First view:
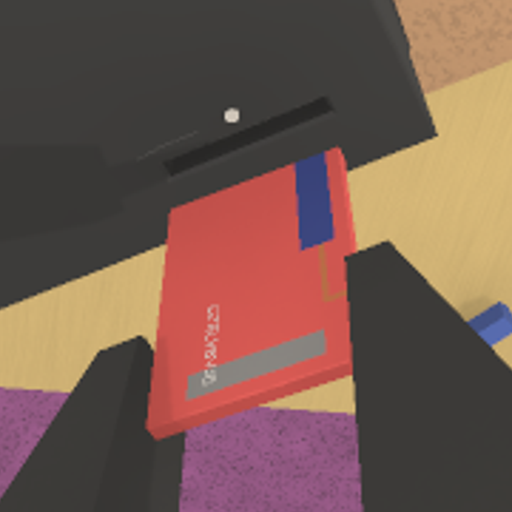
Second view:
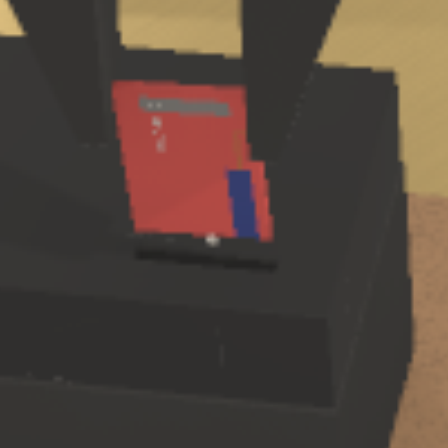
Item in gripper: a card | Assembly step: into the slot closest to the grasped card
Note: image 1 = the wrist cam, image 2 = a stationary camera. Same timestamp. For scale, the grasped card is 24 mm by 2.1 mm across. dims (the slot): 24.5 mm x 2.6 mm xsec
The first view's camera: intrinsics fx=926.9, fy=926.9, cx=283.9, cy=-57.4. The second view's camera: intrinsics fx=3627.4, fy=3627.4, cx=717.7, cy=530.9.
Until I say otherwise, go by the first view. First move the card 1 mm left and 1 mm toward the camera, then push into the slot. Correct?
No. Tilt the card's back end 2° right, pivoting on its leading end. Then make that move, and guide it straight in.
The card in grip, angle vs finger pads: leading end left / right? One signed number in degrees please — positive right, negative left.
2
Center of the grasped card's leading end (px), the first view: [256, 183]
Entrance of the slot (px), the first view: [246, 139]
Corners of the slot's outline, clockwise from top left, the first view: [162, 165], [324, 99], [332, 113], [171, 179]
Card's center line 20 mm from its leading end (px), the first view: [257, 304]
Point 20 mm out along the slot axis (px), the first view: [252, 246]
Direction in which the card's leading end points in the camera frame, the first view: [-0.03, -0.44, 0.90]
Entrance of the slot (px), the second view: [206, 258]
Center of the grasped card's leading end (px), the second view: [203, 231]
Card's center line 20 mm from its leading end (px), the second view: [190, 142]
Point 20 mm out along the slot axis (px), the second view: [196, 172]
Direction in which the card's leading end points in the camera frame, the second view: [0.01, 0.70, 0.71]
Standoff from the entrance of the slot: 8 mm
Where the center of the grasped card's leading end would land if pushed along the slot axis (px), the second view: [207, 264]
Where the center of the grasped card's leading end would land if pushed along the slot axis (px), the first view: [254, 146]
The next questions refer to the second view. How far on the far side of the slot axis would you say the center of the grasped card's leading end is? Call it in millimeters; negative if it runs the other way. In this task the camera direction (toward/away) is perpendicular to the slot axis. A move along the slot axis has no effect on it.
-2
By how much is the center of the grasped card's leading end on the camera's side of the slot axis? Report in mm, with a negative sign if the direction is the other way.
2
